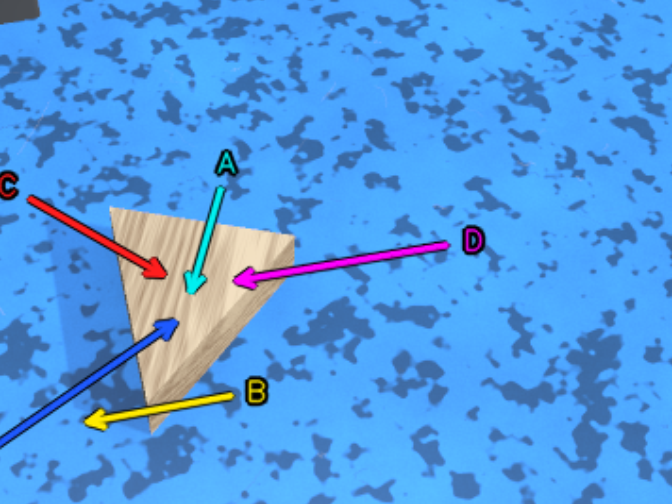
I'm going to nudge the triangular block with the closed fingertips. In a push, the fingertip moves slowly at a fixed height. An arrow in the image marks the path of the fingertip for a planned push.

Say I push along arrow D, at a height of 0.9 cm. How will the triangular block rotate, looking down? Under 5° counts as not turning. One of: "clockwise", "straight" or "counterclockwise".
counterclockwise
